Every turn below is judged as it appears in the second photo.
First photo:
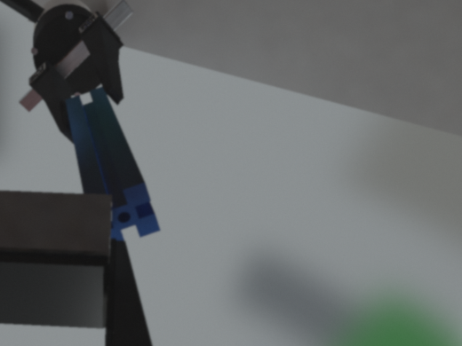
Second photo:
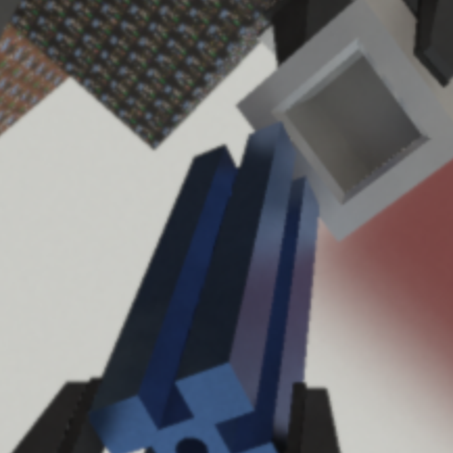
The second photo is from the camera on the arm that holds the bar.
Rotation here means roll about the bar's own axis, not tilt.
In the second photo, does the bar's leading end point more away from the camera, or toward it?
away
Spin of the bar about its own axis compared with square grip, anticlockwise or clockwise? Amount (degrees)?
23.6° anticlockwise
